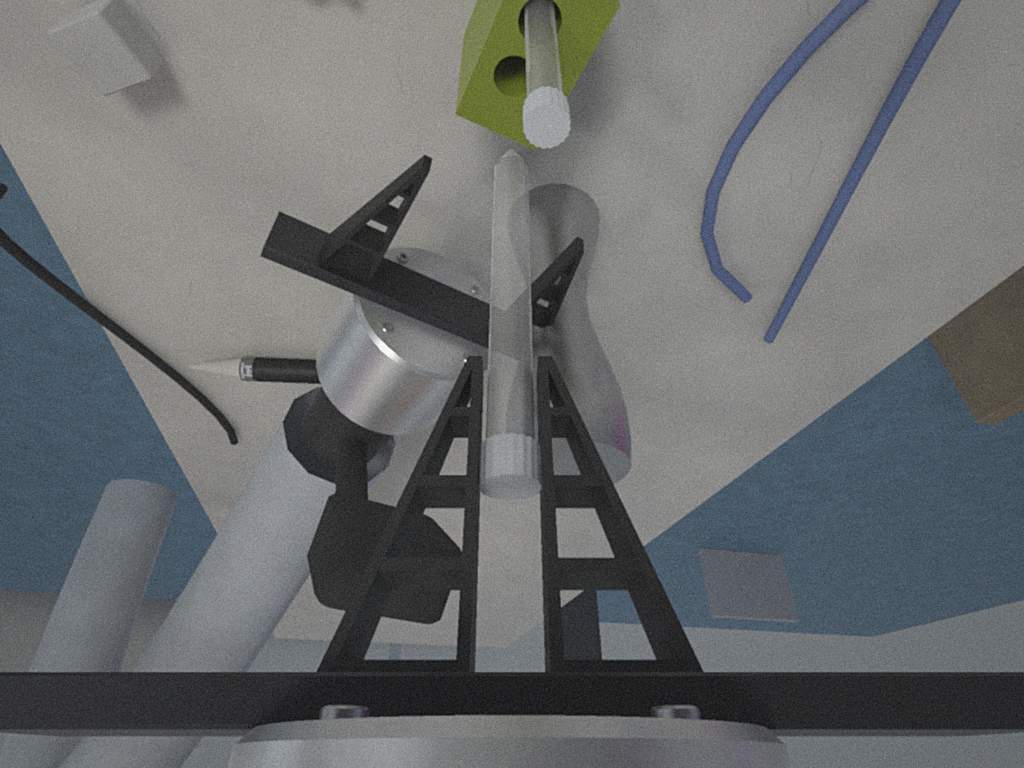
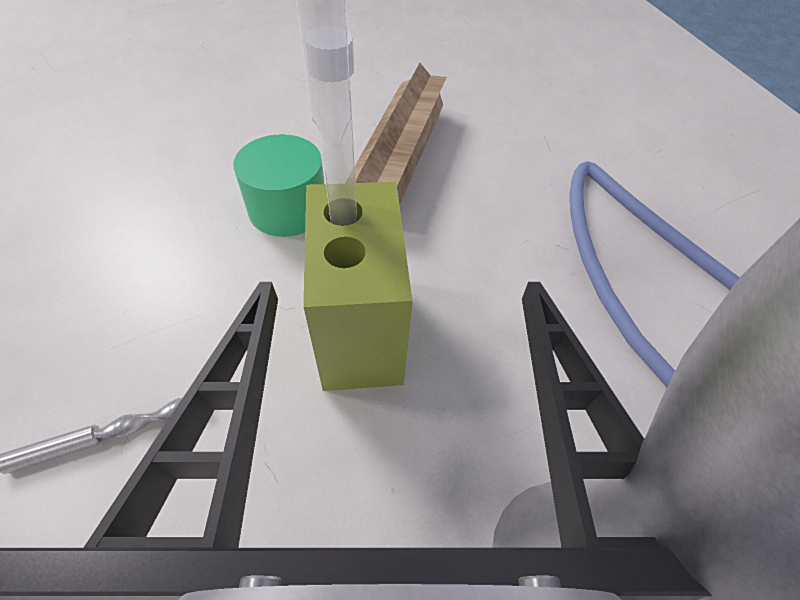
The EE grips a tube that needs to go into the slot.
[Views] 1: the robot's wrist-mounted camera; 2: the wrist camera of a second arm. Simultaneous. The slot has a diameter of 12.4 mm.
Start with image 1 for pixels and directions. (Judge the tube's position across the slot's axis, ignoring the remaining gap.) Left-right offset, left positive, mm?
1 mm
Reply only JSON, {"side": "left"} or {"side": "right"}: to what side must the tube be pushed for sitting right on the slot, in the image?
{"side": "right"}
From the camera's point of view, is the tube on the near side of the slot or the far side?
The far side.
